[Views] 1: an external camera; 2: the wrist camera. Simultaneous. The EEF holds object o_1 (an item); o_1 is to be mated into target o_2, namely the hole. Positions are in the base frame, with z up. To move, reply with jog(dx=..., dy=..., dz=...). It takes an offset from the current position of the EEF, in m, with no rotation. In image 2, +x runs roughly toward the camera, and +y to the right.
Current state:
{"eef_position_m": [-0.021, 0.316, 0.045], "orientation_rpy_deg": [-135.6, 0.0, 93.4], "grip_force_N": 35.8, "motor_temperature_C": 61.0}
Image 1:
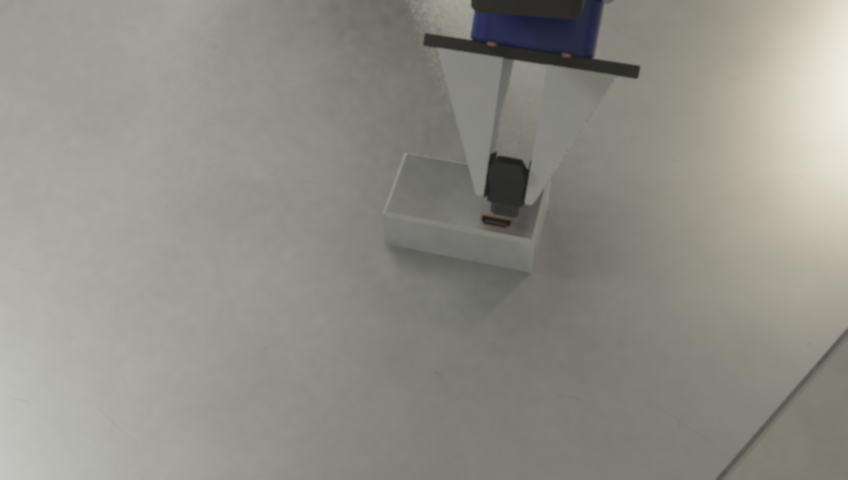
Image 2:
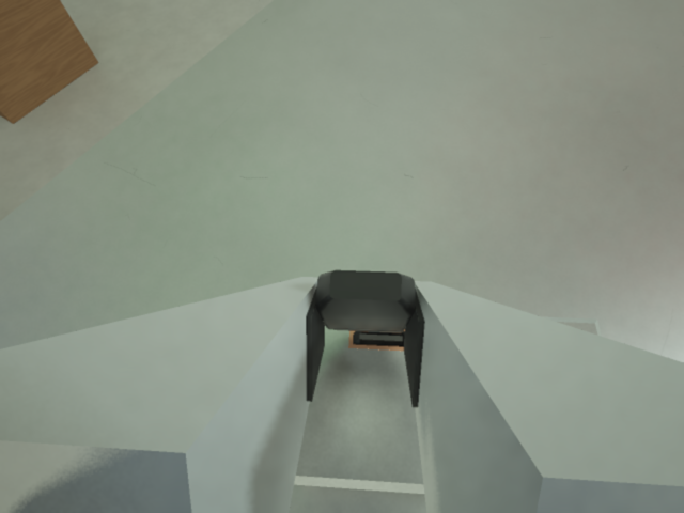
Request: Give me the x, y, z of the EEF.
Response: [-0.021, 0.316, 0.045]

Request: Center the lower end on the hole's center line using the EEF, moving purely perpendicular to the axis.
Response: jog(dx=0.000, dy=0.004, dz=0.000)
